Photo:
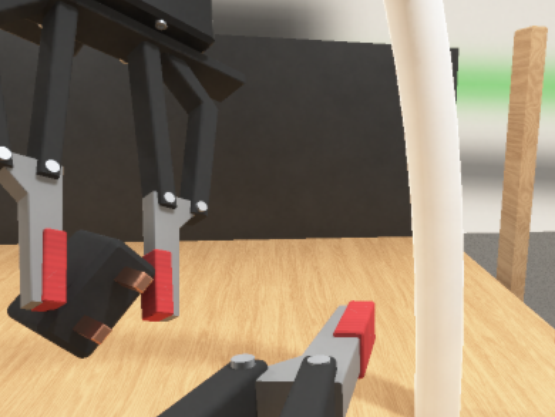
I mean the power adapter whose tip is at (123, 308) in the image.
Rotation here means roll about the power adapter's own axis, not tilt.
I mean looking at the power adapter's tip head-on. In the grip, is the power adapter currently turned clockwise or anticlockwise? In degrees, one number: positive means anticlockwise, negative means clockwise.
-28
